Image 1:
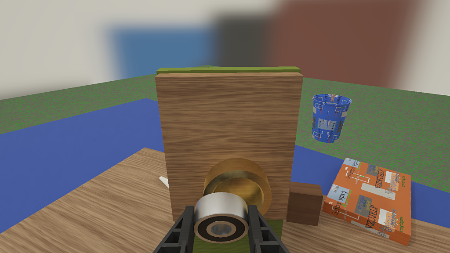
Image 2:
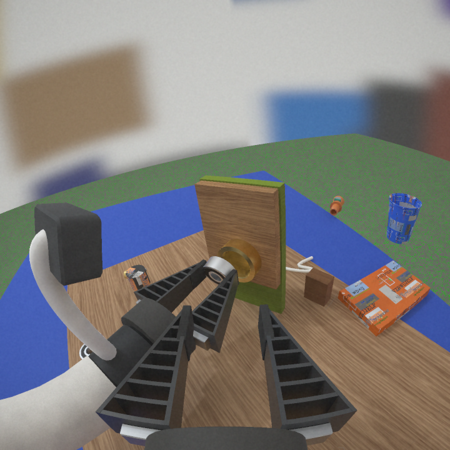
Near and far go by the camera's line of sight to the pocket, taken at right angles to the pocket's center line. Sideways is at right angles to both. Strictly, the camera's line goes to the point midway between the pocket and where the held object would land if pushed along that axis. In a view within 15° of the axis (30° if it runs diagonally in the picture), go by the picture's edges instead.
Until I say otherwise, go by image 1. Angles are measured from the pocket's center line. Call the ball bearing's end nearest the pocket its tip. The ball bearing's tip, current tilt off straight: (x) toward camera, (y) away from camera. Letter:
x
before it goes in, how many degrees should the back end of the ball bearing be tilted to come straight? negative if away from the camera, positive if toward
+13°
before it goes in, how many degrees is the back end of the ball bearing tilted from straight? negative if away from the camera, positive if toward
-13°
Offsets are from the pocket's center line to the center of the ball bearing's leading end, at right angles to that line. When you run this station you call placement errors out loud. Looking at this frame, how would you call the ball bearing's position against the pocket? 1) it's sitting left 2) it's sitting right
1
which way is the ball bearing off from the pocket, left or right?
left
